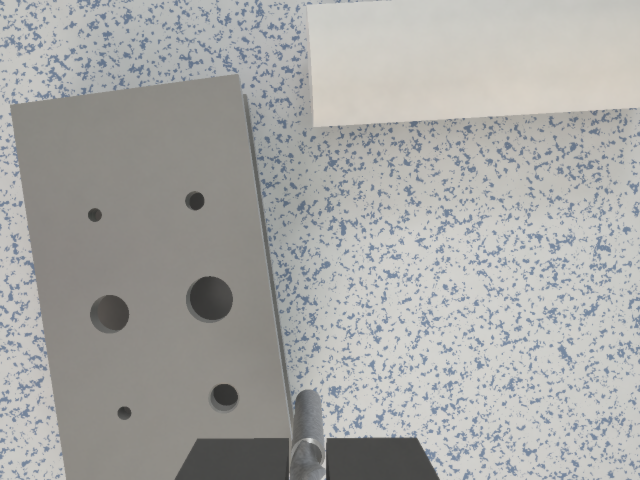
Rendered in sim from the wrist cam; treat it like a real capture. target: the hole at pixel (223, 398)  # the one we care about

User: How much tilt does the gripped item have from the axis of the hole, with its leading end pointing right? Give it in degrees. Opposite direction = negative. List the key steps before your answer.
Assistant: Leading end at (308, 401)
30 mm back along its center line: (308, 451)
If it were straight, that would be at (308, 451)
The difference has a component of 1.0 px left
At about 5.3 px/mm, that's 1.0 / 5.3 = 0.2 mm
Its rear end leans asin(0.2 / 30) = 0° that way
Final answer: 0
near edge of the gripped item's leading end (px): (310, 391)
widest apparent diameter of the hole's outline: 28 px
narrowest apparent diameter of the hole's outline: 27 px
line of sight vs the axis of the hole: 19 deg
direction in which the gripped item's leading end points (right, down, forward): [-0.02, 0.00, 1.00]
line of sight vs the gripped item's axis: 17 deg
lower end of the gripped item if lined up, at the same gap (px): (222, 399)
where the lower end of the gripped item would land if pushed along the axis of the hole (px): (308, 399)
